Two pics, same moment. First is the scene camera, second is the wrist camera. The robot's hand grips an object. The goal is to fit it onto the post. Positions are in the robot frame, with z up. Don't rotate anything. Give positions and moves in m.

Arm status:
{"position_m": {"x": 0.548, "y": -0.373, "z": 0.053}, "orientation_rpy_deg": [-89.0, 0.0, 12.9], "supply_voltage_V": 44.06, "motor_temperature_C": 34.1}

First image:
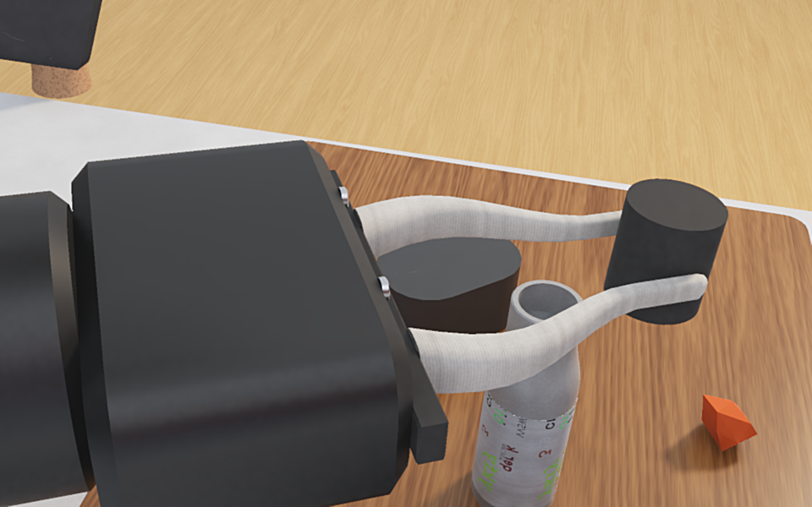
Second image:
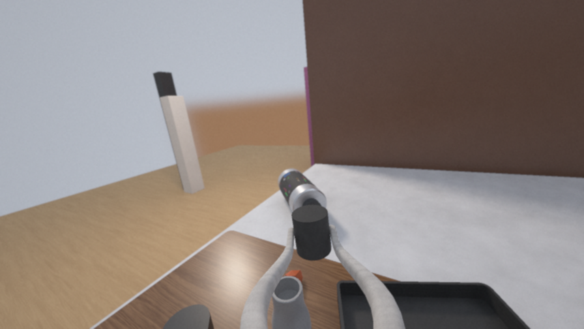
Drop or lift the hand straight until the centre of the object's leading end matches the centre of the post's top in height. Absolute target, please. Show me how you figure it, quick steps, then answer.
Now at {"x": 0.548, "y": -0.373, "z": 0.053}
Move by {"x": 0.000, "y": 0.000, "z": -0.014}
x: 0.548 + 0.000 = 0.548
y: -0.373 + 0.000 = -0.373
z: 0.053 - 0.014 = 0.039
Answer: {"x": 0.548, "y": -0.373, "z": 0.039}
